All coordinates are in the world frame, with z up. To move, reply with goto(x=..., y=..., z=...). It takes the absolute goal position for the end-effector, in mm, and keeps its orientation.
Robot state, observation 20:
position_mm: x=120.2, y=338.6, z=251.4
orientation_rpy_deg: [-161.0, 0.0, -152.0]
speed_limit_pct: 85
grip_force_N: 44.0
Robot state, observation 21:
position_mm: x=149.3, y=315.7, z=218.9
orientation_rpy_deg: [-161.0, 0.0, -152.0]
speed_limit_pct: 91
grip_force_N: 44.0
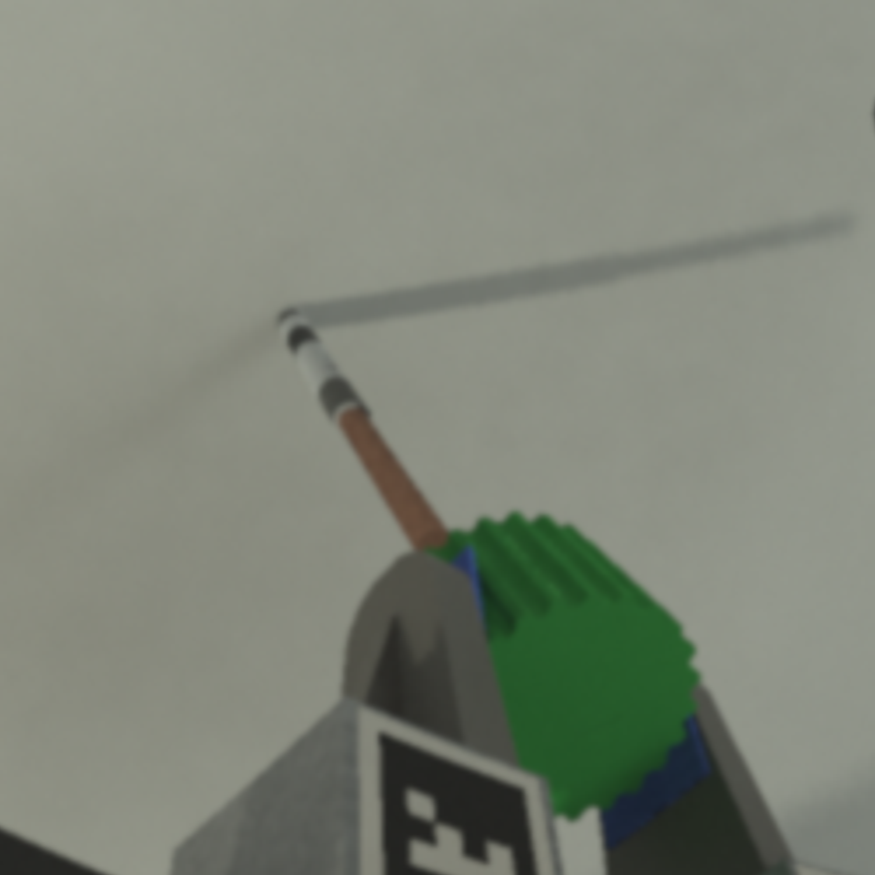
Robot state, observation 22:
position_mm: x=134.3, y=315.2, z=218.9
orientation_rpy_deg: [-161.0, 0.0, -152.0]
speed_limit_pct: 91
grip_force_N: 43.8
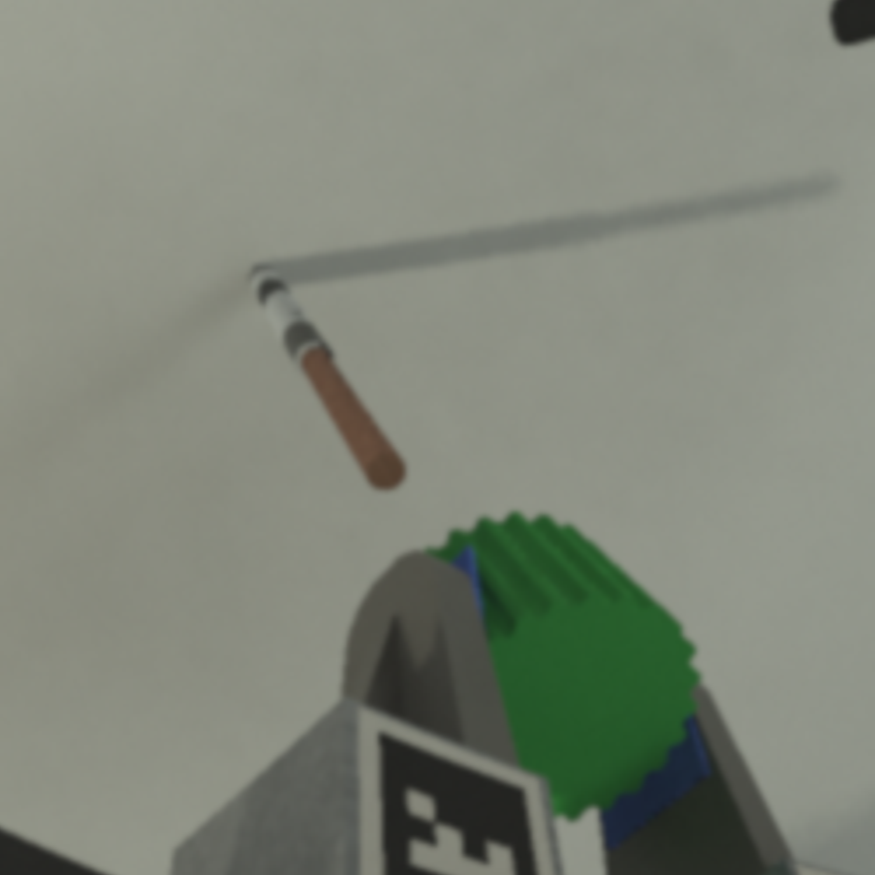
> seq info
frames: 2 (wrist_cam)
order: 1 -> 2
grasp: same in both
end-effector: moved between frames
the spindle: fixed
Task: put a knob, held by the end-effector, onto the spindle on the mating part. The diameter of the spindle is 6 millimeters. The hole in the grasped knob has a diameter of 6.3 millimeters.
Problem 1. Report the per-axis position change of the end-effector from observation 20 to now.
x=14.1, y=-23.4, z=-32.5
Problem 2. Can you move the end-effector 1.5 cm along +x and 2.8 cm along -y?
goto(x=149.3, y=287.2, z=218.9)
